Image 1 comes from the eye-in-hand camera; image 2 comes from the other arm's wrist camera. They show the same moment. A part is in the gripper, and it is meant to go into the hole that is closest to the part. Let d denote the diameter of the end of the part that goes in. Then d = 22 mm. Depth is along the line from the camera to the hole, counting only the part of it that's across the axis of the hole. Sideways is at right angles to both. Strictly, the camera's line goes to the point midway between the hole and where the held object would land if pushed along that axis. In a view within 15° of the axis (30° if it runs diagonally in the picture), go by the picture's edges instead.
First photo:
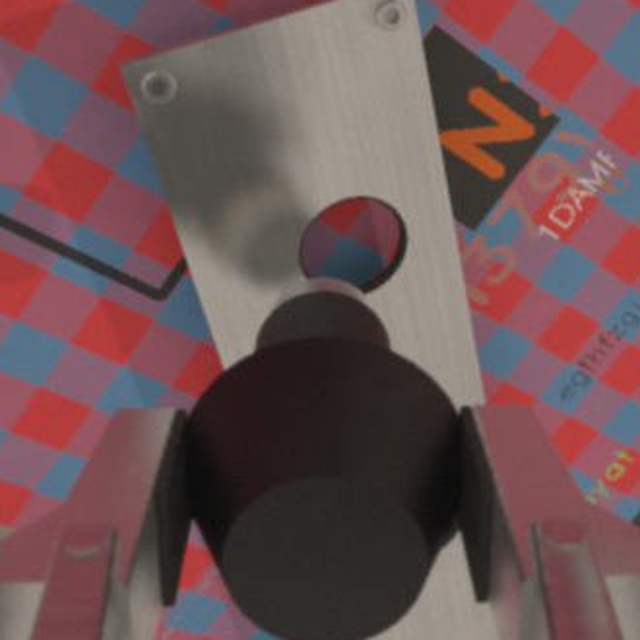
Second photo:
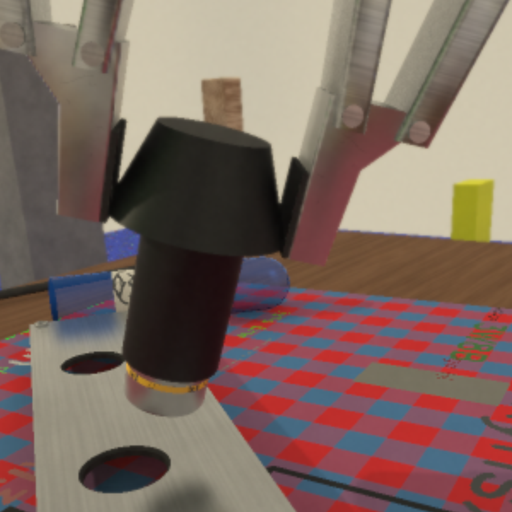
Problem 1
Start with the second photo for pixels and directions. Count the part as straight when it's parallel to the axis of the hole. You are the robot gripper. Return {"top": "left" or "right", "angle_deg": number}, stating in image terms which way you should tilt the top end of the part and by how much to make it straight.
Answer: {"top": "left", "angle_deg": 14}
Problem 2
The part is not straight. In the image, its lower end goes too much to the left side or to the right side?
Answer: left
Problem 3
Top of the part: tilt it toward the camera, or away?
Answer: Away
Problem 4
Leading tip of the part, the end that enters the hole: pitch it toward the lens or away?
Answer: Toward the lens
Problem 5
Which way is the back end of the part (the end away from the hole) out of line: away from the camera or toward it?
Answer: Toward it
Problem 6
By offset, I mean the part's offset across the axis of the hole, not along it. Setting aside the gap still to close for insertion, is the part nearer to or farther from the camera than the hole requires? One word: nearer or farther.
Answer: farther
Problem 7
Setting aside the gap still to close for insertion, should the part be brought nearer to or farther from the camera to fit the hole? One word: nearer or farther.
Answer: nearer
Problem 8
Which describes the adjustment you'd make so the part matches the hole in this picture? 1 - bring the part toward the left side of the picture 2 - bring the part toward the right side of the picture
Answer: 1
